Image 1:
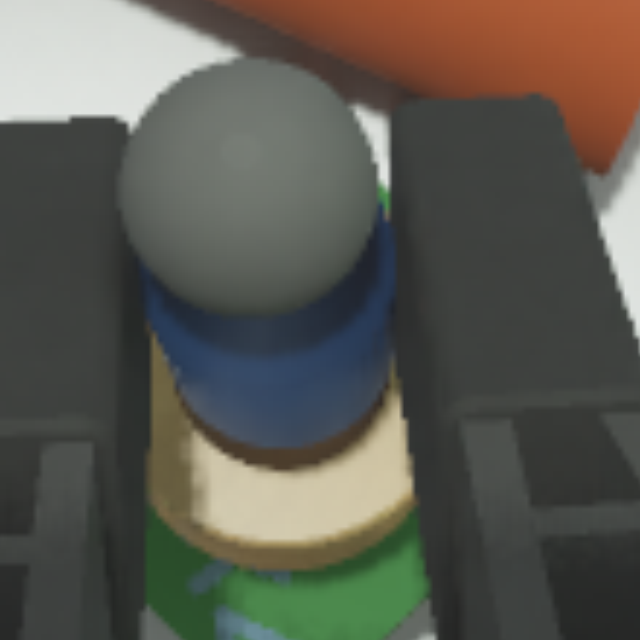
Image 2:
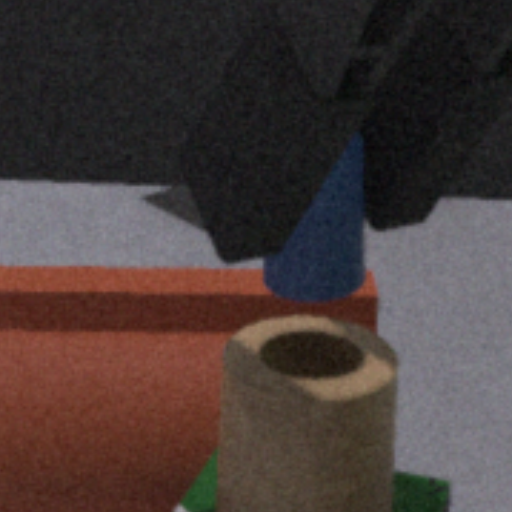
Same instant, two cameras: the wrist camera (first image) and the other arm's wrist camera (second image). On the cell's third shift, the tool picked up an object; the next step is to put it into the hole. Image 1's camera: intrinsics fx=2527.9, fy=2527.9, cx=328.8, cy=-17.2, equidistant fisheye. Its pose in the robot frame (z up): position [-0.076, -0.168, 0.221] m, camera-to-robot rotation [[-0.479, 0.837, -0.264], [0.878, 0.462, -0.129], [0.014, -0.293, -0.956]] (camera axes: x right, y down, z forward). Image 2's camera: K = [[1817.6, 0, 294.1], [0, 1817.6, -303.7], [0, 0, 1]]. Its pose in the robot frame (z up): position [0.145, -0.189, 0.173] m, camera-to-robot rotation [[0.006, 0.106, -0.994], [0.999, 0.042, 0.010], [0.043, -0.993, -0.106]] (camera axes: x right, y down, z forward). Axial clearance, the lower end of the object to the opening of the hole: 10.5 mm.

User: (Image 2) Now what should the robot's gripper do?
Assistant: Tilt the object's tail end 3.9° right, pivoting on its leading end. Then push it straight in.
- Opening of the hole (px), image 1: (281, 361)
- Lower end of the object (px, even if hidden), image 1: (281, 337)
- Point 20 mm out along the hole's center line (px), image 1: (280, 310)
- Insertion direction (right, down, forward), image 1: [-0.01, 0.29, 0.96]
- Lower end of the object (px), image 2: (314, 282)
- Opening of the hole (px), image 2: (310, 354)
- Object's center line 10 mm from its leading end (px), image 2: (312, 212)
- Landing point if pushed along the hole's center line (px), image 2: (311, 354)
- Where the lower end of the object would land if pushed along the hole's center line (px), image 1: (282, 361)
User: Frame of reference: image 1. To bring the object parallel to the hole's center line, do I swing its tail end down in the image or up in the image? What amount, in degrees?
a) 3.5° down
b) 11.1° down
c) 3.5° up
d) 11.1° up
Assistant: a
